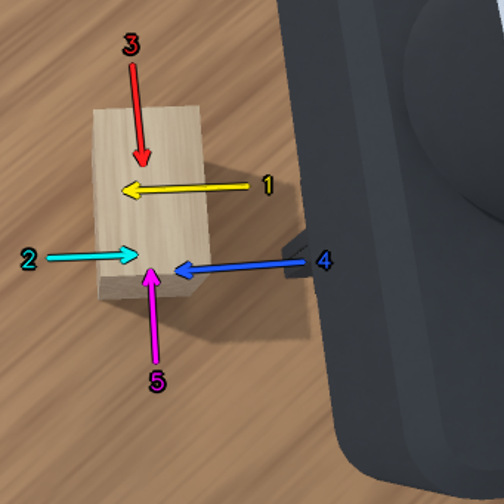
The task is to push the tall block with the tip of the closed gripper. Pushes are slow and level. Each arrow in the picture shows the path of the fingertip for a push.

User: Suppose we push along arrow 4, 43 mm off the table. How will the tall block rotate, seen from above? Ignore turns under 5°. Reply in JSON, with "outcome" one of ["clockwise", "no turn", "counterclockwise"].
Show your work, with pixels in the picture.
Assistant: The push goes from (303, 262) to (177, 271).
In the picture, it goes mostly left.
The center of mass is at (145, 209). Projected to the push's height, it's at (147, 202).
The push's line passes below the center of mass.
Pushing left, below the center of mass, turns it clockwise.
Answer: {"outcome": "clockwise"}
